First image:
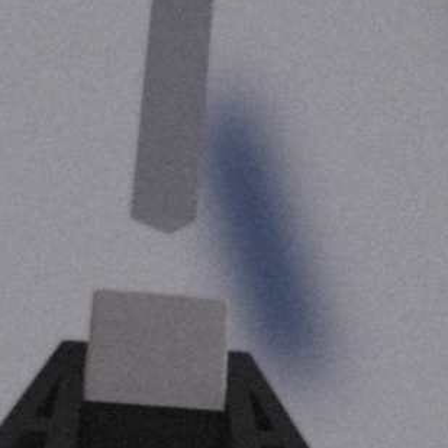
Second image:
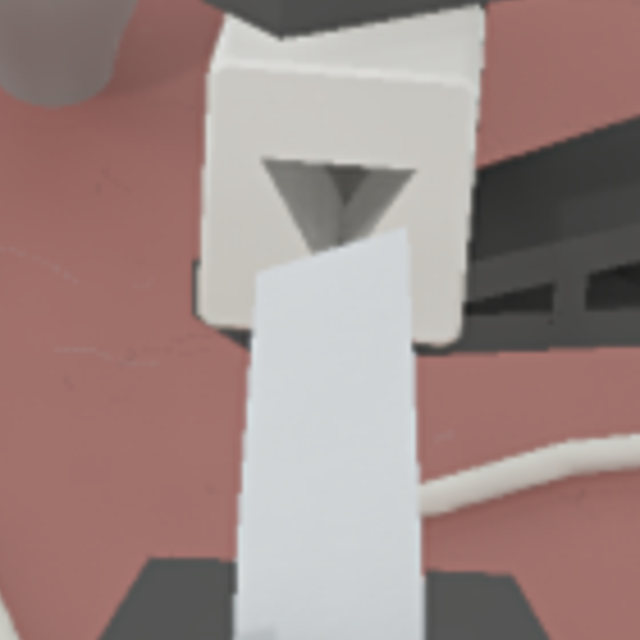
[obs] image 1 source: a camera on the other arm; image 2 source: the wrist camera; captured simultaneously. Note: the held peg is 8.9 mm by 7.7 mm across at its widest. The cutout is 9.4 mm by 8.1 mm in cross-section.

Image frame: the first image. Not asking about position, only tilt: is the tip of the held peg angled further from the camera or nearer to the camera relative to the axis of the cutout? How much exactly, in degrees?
Further, 4 deg
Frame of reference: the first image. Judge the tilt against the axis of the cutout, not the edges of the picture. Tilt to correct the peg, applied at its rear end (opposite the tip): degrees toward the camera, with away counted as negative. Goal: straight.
-4°
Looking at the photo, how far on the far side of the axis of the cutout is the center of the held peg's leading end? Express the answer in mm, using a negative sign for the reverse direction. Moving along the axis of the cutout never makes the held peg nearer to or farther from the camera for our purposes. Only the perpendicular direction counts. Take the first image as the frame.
-1.4
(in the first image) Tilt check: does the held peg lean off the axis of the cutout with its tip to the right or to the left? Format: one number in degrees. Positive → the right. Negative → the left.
-1
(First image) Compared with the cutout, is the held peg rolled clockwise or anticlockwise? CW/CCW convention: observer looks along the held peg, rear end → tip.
Anticlockwise
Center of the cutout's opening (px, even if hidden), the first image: (160, 308)
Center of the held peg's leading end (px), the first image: (164, 225)
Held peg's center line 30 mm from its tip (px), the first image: (182, 24)
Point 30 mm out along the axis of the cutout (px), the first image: (176, 104)
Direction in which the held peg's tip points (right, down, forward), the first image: [-0.08, 0.96, -0.28]
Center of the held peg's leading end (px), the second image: (346, 289)
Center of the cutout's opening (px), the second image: (335, 205)
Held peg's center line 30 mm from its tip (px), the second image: (345, 545)
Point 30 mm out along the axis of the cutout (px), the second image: (293, 433)
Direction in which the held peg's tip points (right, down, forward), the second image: [-0.01, -0.34, 0.94]
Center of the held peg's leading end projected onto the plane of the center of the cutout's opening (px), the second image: (359, 212)
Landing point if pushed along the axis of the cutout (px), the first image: (158, 305)
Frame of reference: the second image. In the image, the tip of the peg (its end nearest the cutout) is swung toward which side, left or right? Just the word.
left
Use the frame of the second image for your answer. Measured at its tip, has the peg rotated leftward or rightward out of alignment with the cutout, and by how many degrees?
Leftward, 4°
